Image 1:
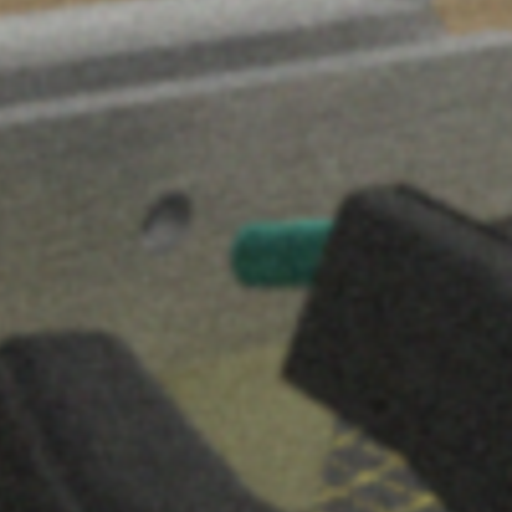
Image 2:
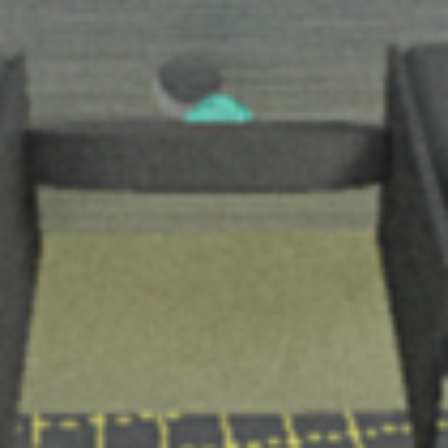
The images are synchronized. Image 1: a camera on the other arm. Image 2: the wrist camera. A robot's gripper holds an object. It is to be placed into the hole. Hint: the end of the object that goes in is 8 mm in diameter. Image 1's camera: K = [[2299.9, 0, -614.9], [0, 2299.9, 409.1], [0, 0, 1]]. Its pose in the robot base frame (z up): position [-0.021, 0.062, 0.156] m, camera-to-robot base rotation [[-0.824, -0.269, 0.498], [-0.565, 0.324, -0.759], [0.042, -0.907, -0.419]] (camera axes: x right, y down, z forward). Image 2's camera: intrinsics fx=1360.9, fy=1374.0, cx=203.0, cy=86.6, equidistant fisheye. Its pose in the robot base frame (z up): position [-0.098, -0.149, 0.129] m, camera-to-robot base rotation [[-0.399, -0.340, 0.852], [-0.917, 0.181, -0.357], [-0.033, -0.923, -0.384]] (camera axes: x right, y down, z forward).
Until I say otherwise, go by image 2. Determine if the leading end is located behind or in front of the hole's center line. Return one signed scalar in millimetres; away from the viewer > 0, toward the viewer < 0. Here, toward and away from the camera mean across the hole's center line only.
0.9
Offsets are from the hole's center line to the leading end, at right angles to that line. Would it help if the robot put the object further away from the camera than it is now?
No
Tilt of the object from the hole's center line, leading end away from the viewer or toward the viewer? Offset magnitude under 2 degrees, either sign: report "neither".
Away
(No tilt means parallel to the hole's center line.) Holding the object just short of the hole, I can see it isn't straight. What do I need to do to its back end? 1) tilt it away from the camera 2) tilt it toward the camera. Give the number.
1
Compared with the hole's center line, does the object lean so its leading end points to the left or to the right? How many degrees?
2.7 degrees right
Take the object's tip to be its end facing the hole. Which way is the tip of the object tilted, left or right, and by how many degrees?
Right, 2.7 degrees
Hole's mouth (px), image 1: (166, 225)
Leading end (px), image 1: (250, 256)
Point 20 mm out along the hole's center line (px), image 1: (301, 281)
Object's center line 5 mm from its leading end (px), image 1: (285, 255)
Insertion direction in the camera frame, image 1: [-0.50, -0.38, 0.78]
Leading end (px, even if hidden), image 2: (221, 129)
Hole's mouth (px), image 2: (188, 87)
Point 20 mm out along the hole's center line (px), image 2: (180, 158)
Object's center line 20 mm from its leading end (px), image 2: (214, 141)
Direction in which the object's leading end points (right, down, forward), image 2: [0.05, -0.03, 1.00]
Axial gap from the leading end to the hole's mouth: 9.4 mm
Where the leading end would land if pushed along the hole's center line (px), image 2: (223, 97)
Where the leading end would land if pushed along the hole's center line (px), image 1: (189, 231)
